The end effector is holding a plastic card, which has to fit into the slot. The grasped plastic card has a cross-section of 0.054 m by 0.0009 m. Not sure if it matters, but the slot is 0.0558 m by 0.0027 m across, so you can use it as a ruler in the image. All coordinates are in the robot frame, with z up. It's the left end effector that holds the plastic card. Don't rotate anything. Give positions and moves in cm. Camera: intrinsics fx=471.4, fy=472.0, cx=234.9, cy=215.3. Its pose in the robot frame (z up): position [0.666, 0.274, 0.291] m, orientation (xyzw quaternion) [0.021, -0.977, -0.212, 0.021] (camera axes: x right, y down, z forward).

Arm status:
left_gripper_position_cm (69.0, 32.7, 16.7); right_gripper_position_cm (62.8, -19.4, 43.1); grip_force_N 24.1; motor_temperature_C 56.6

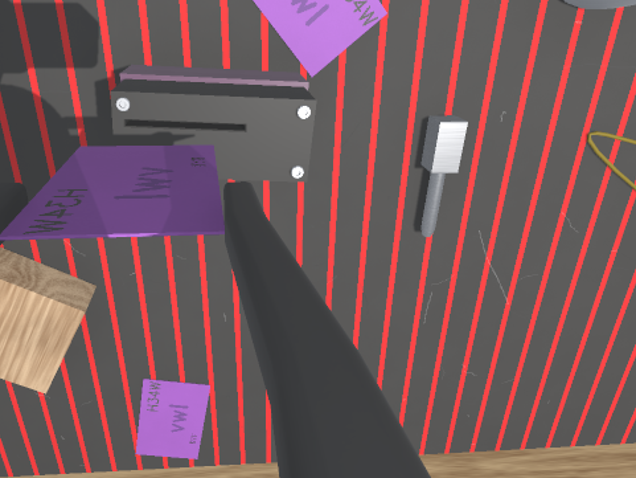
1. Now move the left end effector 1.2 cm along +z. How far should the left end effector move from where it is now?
(0.0, 0.0, 1.2)

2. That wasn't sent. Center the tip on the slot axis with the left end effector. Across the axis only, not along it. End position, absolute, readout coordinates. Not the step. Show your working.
Now at (69.0, 32.7, 16.7)
Move by (-1.4, -0.2, 0.0)
x: 69.0 - 1.4 = 67.6
y: 32.7 - 0.2 = 32.5
z: 16.7 + 0.0 = 16.7
Answer: (67.6, 32.5, 16.7)
